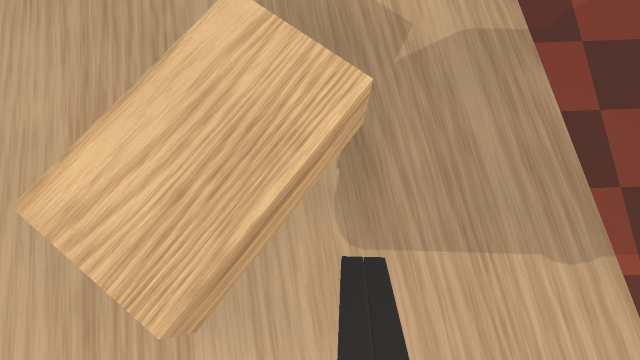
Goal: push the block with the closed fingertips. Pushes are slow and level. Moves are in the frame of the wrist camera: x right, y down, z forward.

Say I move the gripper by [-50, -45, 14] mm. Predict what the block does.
It slides, and turns counterclockwise by about 15° (seen from above).
